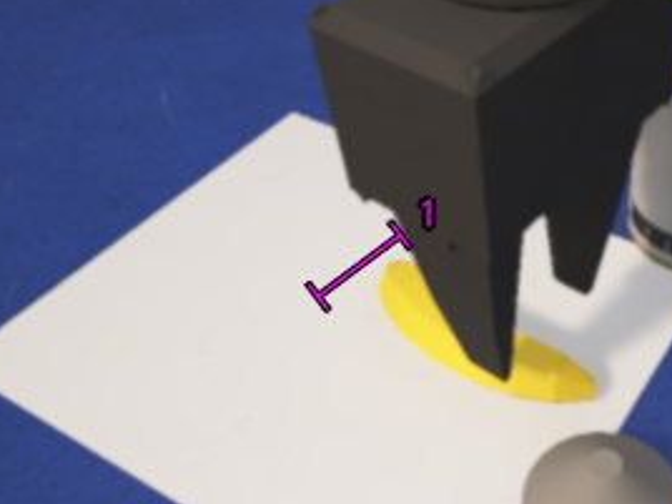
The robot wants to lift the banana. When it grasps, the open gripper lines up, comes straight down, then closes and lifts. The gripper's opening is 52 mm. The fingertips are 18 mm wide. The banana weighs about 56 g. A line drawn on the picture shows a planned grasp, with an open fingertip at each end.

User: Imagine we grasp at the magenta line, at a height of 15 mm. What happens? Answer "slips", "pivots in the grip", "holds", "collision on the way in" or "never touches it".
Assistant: never touches it
